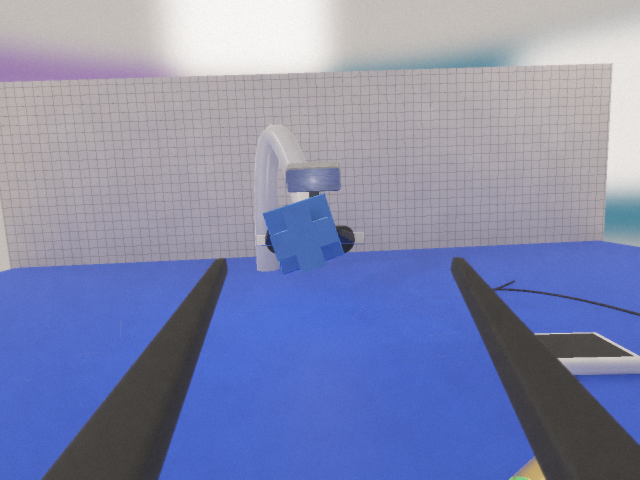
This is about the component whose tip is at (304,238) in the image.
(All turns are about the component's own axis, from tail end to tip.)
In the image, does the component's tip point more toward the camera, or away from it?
Toward
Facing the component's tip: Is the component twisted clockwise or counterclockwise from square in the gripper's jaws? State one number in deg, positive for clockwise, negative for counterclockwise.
-17
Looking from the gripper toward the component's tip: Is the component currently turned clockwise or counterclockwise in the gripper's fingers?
Clockwise
